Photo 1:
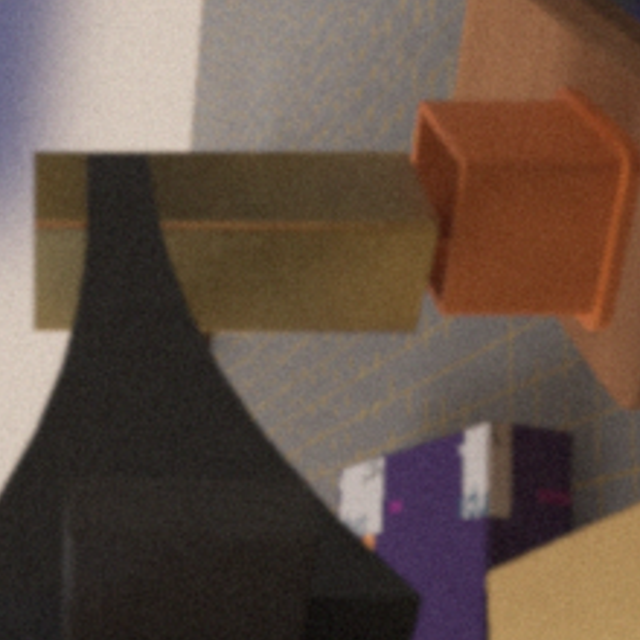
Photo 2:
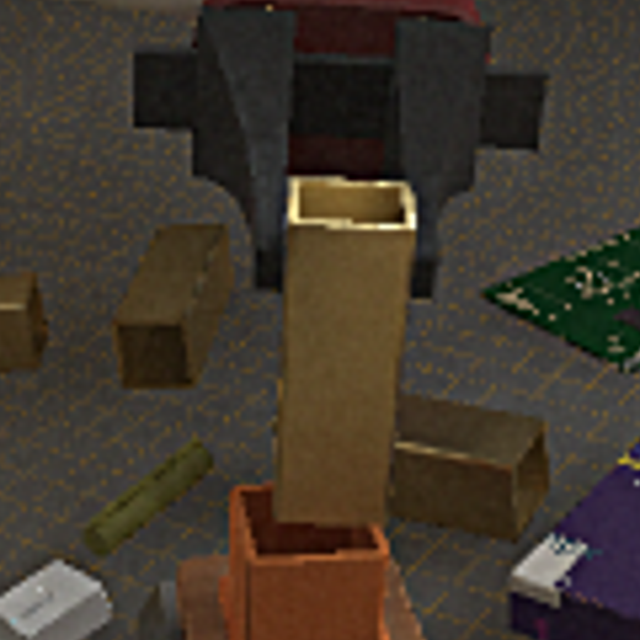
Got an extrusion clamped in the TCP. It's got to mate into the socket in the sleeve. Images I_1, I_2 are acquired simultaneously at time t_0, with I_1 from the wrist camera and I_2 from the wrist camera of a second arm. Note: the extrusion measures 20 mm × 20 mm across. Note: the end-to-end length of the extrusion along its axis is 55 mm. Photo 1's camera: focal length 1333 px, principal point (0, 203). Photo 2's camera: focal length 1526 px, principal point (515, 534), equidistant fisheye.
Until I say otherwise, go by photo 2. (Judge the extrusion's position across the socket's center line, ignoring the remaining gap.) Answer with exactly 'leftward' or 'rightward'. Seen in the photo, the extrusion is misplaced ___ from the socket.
rightward
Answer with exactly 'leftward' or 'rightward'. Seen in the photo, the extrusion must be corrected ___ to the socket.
leftward
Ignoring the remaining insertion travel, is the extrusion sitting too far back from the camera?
Yes.
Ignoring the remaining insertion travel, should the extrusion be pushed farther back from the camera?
No.
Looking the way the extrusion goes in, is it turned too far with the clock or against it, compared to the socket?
With it
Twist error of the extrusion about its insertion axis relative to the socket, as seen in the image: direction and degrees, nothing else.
clockwise 10°
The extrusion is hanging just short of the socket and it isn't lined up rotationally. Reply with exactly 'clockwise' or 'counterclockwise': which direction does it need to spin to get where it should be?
counterclockwise
